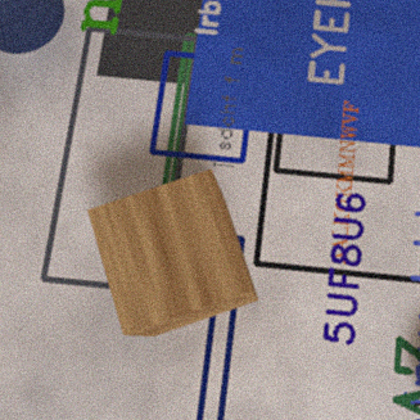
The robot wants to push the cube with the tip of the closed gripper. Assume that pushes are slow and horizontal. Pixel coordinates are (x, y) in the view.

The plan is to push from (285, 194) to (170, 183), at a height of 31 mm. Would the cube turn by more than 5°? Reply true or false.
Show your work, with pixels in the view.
In the view, it goes mostly left.
The center of mass is at (180, 259).
The push's line passes above the center of mass.
Pushing left, above the center of mass, turns it counterclockwise.
Answer: true
